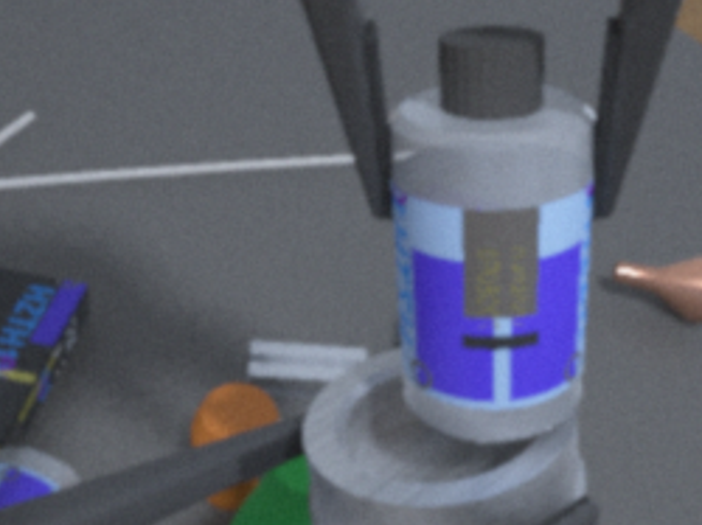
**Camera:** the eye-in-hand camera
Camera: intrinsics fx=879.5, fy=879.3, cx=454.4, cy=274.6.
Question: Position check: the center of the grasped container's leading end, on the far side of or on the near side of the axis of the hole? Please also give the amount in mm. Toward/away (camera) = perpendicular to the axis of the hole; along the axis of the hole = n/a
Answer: Far side, 3.4 mm
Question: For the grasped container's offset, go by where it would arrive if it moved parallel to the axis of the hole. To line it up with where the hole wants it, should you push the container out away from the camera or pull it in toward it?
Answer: Pull in
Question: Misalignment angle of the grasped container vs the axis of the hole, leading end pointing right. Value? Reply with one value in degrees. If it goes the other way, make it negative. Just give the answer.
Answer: -3.2
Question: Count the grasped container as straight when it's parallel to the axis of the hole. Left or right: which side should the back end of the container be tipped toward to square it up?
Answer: Left
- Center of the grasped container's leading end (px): (492,393)
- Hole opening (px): (439,412)
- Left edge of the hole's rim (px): (342,420)
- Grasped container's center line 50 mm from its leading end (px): (491,165)
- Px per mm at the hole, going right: 4.9
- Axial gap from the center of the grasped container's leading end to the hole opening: 1.1 mm
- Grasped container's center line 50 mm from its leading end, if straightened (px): (476,166)
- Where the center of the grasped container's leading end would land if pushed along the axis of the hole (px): (492,398)
